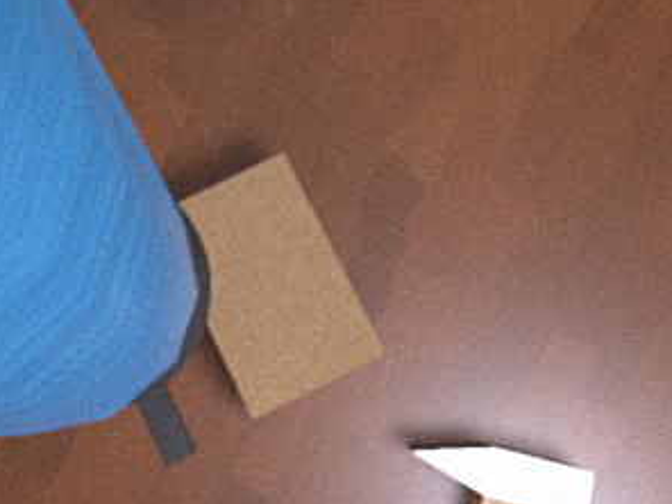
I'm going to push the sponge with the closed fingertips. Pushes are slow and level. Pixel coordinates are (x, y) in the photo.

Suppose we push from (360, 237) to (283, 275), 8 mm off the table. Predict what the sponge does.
It slides along with almost no turn.
